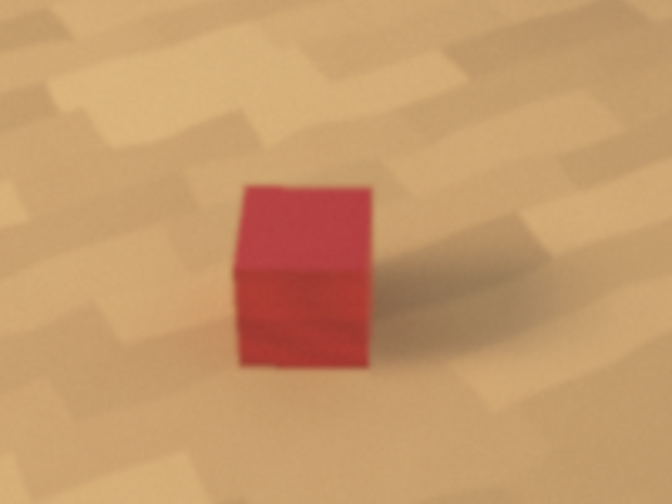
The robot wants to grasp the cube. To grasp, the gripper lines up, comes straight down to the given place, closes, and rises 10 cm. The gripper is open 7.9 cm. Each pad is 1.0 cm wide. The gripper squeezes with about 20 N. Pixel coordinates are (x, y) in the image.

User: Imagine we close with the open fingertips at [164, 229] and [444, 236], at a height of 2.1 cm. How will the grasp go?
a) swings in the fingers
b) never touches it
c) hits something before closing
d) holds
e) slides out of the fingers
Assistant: d
